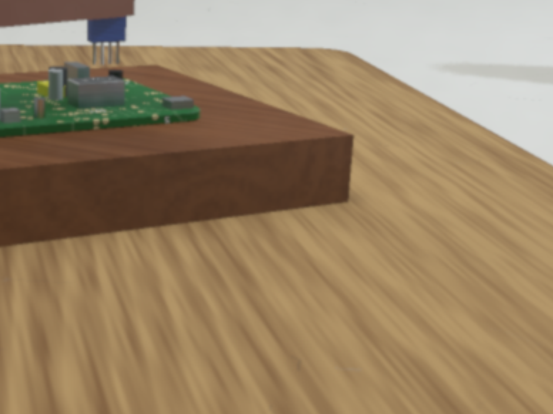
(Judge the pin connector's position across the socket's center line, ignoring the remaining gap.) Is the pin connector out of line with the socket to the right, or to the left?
right

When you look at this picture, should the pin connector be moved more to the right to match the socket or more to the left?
left

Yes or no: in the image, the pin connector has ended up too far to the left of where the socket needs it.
No
